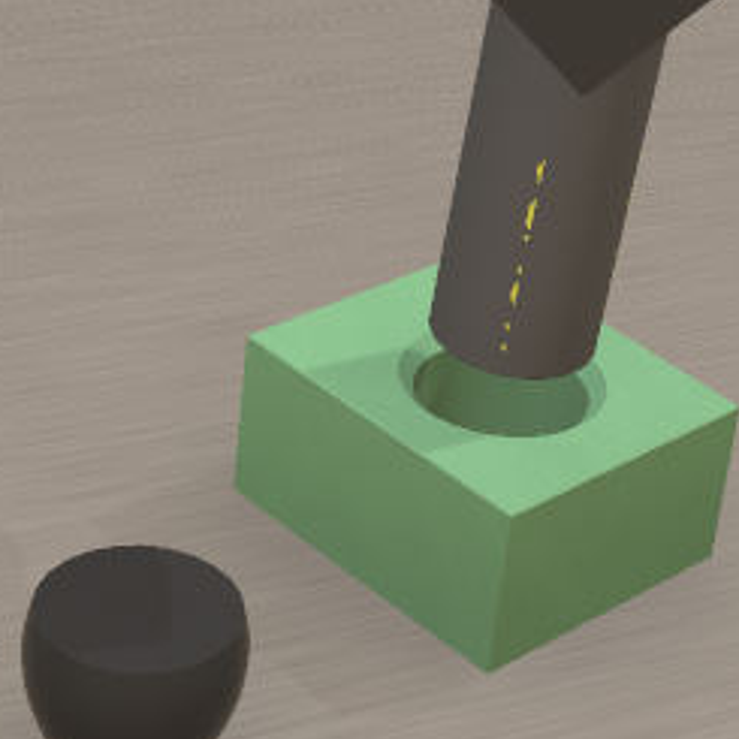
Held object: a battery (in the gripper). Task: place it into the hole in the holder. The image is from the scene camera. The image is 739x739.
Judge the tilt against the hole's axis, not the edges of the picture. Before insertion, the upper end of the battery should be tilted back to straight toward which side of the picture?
Left
